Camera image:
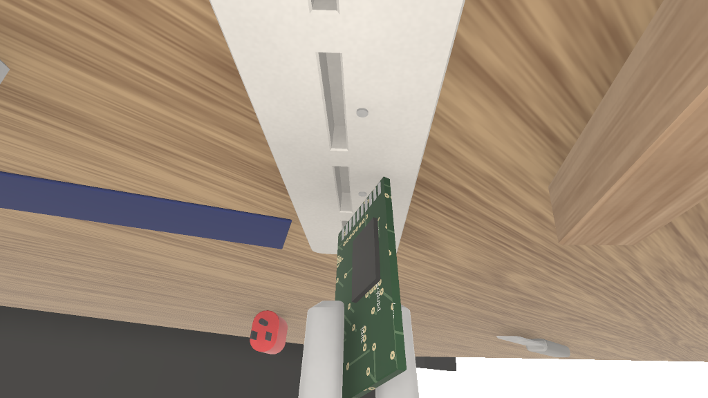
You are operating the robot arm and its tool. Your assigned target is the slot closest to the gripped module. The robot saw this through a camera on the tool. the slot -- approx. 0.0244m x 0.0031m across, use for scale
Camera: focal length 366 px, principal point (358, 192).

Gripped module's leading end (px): (362, 208)
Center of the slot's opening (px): (343, 192)
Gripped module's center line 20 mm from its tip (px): (362, 280)
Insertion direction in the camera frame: [0.07, -0.89, 0.45]
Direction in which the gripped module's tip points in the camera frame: [0.00, -0.70, 0.71]
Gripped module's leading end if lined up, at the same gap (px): (342, 206)
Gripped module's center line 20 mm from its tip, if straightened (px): (356, 291)
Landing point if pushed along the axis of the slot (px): (363, 193)
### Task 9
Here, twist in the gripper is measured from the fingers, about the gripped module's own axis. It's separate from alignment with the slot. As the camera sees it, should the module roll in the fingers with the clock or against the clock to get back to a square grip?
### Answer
against the clock
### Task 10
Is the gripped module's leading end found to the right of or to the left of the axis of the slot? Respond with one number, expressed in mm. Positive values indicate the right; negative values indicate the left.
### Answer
5
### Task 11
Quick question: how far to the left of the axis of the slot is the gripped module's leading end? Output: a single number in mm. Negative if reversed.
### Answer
-5
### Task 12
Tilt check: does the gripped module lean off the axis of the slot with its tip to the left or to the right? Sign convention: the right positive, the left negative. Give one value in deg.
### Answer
-3
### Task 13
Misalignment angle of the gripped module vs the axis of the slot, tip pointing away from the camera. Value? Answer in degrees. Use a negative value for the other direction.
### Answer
19
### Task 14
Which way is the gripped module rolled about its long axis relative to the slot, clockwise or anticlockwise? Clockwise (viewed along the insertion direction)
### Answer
Clockwise
